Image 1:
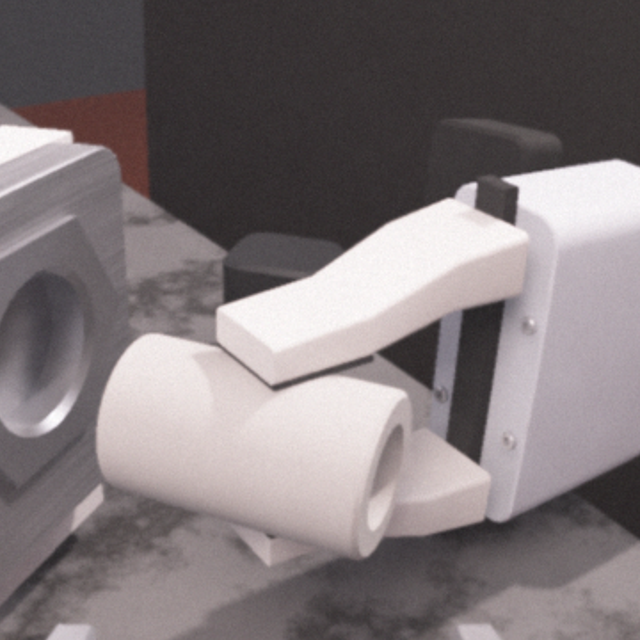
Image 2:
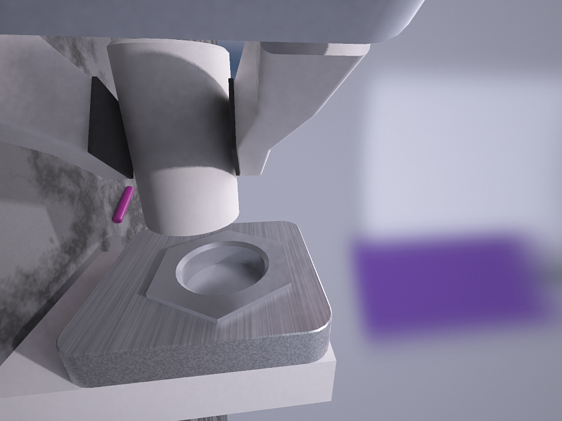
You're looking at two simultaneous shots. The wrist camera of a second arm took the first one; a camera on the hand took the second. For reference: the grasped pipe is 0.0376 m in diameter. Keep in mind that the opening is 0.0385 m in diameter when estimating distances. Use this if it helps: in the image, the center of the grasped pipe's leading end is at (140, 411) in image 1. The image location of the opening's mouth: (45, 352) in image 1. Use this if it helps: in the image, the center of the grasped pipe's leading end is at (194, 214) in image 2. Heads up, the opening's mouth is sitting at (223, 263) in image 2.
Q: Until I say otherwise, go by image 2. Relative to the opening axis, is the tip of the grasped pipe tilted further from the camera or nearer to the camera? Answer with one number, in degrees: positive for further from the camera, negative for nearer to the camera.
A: 0
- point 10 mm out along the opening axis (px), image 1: (79, 360)
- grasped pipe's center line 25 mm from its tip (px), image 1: (235, 437)
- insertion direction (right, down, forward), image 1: [-0.91, -0.23, 0.34]
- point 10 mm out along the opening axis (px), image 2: (222, 245)
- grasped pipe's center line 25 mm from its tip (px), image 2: (186, 155)
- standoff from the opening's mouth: 26.2 mm
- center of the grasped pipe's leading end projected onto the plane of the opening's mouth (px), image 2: (201, 266)
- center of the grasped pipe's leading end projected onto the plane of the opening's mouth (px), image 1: (51, 387)
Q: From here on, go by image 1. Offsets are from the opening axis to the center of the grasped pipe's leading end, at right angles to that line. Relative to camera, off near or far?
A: Far
